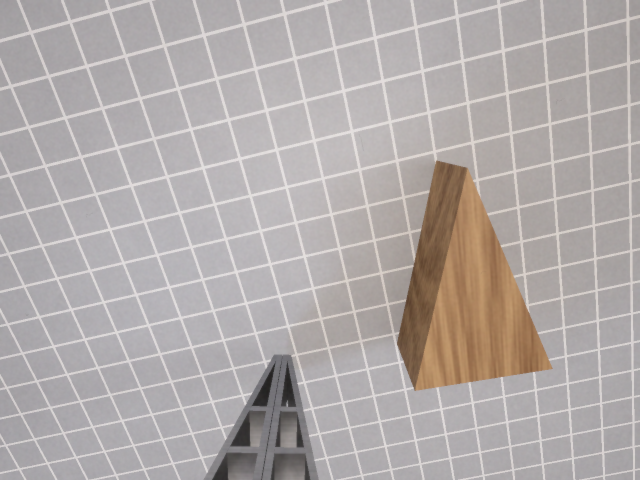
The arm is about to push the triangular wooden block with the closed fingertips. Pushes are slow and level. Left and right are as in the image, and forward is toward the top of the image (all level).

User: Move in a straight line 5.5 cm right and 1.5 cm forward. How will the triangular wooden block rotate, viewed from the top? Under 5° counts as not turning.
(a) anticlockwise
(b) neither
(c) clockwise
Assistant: a
